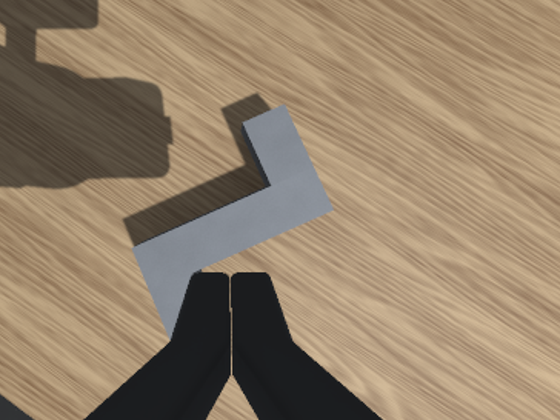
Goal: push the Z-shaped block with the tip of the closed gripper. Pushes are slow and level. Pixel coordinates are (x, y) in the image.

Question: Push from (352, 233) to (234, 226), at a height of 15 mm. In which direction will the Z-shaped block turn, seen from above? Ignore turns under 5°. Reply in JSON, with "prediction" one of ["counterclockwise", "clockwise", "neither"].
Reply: {"prediction": "counterclockwise"}
